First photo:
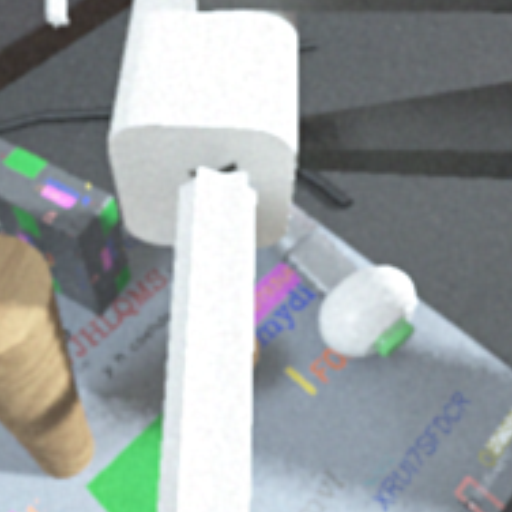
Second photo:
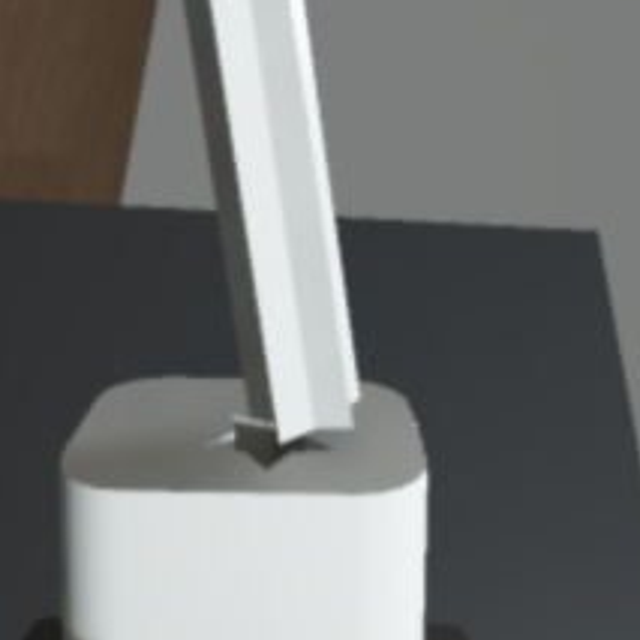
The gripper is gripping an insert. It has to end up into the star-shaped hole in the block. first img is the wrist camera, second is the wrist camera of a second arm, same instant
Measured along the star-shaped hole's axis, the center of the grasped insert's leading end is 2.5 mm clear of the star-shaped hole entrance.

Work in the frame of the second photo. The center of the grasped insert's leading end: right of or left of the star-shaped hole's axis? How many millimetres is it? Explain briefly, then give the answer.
Tip at (308, 415), star-shaped hole at (268, 438)
Gap along the axis ≈ 2.5 mm
Pushed straight in, it lands at (307, 438)
Its miss has a component of 39.1 px right
Scale that way ≈ 9.58 px/mm
Offset = 39.1 / 9.58 = 4.1 mm
=> Right, 4.1 mm

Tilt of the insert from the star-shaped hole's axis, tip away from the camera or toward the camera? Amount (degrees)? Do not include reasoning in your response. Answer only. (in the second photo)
Away, 1°

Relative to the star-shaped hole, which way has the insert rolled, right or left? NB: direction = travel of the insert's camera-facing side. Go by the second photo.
Left

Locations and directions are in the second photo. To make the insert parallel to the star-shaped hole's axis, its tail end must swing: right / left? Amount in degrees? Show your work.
Tip at (308, 415)
30 mm back along its center line: (265, 131)
If it were straight, that would be at (311, 127)
The difference has a component of 45.9 px left
At about 9.97 px/mm, that's 45.9 / 9.97 = 4.6 mm
Its tail end leans asin(4.6 / 30) = 9° that way, so its tip points right
=> Right, 9°
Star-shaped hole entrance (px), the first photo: (221, 185)
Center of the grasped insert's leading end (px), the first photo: (218, 184)
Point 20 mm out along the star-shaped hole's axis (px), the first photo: (213, 297)
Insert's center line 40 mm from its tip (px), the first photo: (207, 455)
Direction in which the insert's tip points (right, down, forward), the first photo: [0.02, -0.89, 0.46]
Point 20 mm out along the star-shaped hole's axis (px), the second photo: (269, 250)
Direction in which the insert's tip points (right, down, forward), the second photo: [0.15, 0.98, 0.11]
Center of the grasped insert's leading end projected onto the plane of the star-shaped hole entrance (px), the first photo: (219, 171)

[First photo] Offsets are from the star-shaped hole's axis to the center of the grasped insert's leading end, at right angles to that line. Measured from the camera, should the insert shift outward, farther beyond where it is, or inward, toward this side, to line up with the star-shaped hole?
Outward

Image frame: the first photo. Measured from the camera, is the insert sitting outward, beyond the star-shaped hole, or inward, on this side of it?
Inward
